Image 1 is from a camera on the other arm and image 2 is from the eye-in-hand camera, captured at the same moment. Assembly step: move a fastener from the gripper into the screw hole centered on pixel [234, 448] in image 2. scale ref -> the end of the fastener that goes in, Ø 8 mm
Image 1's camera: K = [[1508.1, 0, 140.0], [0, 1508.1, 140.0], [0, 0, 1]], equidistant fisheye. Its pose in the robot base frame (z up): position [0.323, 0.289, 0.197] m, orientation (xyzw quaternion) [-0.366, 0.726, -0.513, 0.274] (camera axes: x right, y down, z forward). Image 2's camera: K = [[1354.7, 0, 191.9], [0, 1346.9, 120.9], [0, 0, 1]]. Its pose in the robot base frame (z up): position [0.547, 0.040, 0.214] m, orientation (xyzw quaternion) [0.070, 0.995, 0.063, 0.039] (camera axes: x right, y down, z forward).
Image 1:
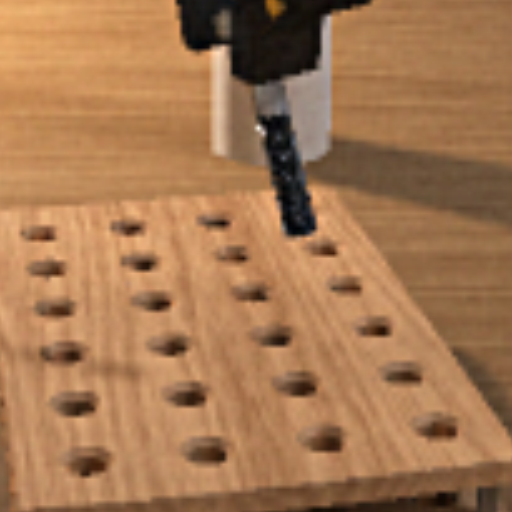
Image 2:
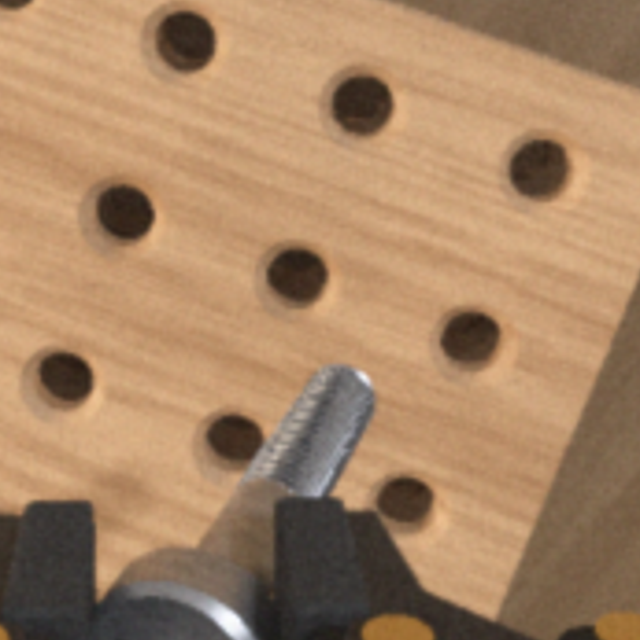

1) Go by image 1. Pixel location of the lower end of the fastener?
[301, 234]
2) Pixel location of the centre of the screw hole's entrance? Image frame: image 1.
[187, 393]
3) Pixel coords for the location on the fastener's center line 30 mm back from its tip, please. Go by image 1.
[269, 99]
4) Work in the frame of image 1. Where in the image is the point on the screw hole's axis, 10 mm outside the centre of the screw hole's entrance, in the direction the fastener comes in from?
[186, 354]
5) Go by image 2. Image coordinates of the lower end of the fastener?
[342, 396]
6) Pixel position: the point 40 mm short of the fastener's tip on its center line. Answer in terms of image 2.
[220, 596]
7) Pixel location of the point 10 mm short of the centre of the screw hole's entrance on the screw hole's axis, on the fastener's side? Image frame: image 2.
[231, 476]
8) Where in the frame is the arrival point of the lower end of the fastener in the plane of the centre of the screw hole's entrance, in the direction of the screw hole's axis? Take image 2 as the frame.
[330, 301]
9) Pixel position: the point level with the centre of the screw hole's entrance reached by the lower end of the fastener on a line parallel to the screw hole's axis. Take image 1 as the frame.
[297, 394]
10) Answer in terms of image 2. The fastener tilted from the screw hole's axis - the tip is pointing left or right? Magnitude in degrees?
Right, 16.3 degrees
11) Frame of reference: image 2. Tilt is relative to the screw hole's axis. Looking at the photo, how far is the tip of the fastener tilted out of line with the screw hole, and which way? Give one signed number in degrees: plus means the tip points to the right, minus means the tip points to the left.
16.3°
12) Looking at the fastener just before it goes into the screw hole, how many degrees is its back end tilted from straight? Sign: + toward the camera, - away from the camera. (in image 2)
-6.2°
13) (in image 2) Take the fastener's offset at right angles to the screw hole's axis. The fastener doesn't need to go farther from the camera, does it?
Yes, it does.
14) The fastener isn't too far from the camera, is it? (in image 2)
No, it isn't.
